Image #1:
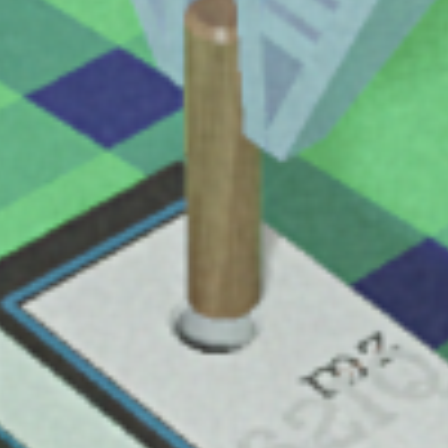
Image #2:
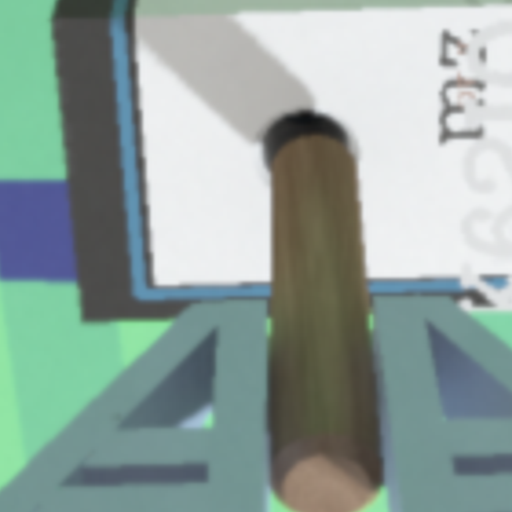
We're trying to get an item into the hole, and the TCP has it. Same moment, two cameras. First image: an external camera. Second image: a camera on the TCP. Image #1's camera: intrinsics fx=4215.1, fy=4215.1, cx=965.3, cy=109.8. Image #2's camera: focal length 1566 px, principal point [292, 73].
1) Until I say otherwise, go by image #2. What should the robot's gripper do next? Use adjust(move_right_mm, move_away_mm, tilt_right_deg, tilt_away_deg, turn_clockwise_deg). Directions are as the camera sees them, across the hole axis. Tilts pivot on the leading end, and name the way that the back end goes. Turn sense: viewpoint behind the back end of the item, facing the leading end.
adjust(-0.5, 0.3, 1, -2, 0)
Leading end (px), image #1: [223, 301]
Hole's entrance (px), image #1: [215, 321]
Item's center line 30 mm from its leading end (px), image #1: [223, 22]
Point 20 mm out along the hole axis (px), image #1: [224, 137]
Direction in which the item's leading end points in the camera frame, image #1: [-0.11, 0.74, 0.66]
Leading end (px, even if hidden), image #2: [314, 167]
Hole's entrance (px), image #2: [305, 154]
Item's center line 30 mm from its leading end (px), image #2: [326, 470]
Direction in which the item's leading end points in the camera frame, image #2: [-0.01, -0.48, 0.88]
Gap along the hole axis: 2.5 mm
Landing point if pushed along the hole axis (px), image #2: [313, 150]
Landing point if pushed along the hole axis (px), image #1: [222, 323]
